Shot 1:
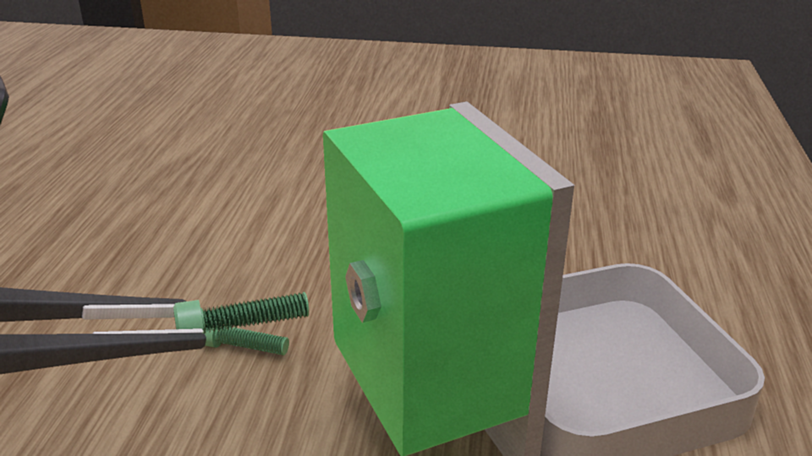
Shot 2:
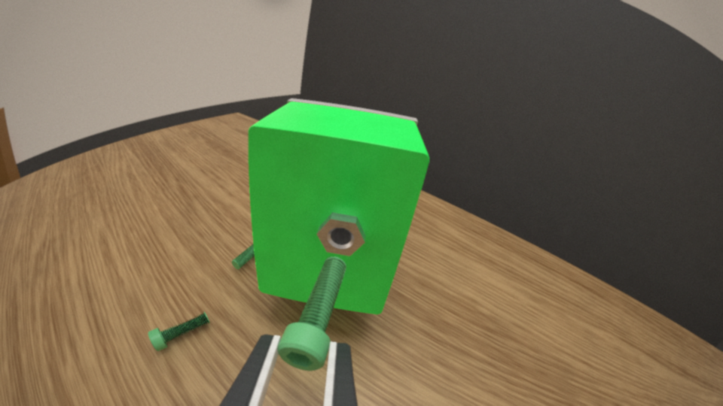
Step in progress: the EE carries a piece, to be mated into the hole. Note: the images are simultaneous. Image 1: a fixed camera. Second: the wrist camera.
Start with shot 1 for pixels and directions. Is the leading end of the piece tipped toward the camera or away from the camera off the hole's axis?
Toward

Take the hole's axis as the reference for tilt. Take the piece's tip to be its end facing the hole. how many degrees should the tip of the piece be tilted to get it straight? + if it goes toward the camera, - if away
-2.9°

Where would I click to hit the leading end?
(306, 304)

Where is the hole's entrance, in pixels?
(356, 293)

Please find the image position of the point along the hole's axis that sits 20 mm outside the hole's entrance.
(306, 305)

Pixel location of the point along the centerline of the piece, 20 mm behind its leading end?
(253, 312)

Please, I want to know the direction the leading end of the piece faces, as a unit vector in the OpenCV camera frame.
[0.95, -0.13, 0.29]

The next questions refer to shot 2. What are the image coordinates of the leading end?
(335, 265)

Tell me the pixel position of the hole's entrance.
(340, 238)

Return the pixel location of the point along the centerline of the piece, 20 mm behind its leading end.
(322, 298)

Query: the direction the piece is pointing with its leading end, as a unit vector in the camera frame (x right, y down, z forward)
[0.17, -0.45, 0.88]

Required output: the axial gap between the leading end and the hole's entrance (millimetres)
20.1 mm

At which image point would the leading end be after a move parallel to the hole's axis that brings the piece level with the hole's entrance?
(341, 237)

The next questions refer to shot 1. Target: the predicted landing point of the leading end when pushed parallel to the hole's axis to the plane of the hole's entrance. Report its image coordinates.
(356, 291)

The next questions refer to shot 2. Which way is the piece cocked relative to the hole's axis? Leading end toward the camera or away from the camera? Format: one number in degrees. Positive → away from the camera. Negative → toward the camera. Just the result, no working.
2.1

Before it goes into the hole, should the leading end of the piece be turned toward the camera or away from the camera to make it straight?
toward
